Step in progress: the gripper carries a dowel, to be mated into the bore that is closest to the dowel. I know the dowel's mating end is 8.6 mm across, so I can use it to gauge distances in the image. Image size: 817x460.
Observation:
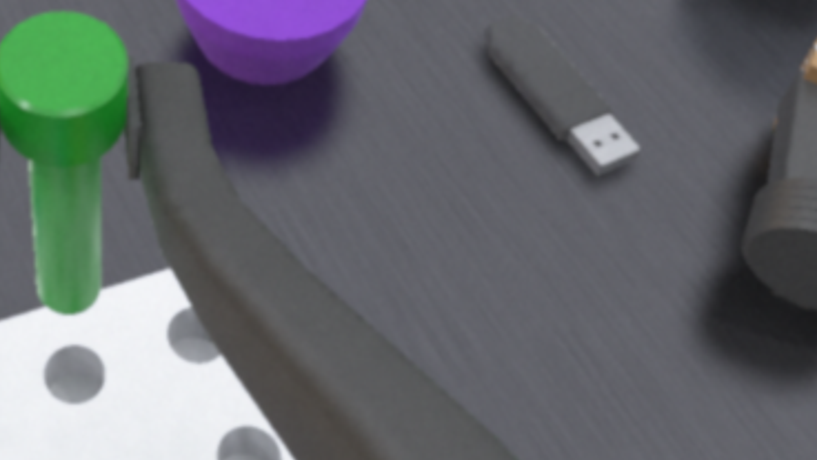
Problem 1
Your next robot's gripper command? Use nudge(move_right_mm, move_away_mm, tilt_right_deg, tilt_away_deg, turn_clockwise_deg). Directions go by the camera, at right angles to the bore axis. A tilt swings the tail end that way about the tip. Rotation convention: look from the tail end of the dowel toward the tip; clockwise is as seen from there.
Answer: nudge(0.3, -0.1, 0, 0, 0)
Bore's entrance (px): [74, 374]
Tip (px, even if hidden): [69, 290]
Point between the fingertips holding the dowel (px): [62, 81]
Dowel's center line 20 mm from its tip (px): [66, 208]
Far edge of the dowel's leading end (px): [68, 268]
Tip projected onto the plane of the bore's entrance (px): [72, 373]
